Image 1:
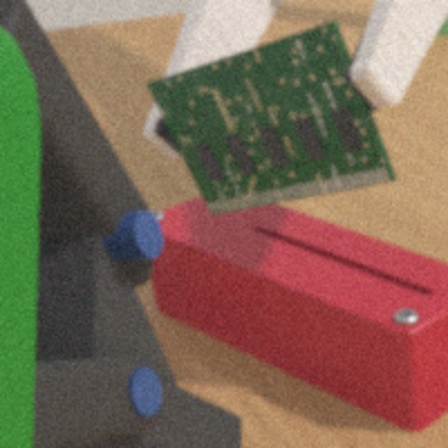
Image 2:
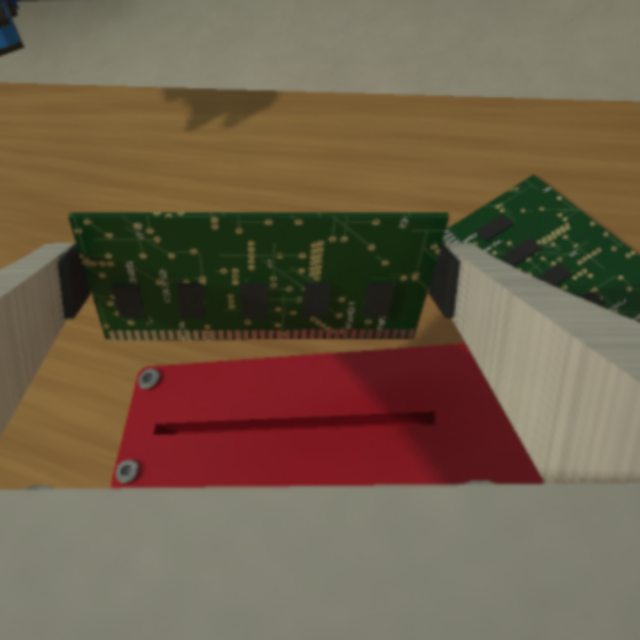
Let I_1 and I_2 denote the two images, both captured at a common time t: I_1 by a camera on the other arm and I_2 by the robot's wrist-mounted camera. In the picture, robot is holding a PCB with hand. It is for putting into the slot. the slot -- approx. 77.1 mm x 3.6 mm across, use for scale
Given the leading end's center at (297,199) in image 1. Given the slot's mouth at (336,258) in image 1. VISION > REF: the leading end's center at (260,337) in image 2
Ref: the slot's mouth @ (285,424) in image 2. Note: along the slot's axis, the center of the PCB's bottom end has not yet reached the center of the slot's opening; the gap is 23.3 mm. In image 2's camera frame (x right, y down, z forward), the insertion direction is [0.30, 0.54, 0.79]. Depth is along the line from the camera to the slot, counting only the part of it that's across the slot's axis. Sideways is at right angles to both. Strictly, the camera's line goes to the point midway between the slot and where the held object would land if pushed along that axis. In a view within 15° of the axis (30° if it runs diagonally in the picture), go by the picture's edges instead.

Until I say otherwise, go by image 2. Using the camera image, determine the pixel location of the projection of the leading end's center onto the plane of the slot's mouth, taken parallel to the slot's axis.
(288,383)

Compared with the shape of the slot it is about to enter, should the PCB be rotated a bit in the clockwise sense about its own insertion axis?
Yes

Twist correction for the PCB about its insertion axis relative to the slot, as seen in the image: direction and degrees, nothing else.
clockwise 8°

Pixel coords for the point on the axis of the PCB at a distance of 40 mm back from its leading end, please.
(260,216)

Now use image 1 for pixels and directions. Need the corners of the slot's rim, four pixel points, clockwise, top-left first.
(249,229), (258,225), (435,291), (427,296)

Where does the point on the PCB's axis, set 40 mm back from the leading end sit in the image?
(233,56)

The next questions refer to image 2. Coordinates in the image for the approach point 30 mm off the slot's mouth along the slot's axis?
(246,367)

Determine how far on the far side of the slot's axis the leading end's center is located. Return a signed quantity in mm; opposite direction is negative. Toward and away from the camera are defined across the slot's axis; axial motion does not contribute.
10.2

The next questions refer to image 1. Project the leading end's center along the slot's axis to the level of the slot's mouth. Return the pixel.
(308,273)

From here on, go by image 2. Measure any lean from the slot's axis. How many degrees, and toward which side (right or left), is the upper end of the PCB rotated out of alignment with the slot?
18° to the right

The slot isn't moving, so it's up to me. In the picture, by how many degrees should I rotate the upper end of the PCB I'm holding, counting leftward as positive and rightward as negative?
18°

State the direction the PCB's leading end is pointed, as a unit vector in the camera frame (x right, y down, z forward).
[-0.02, 0.61, 0.79]

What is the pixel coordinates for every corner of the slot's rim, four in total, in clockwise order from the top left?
(155,423), (435,411), (435,424), (152,435)
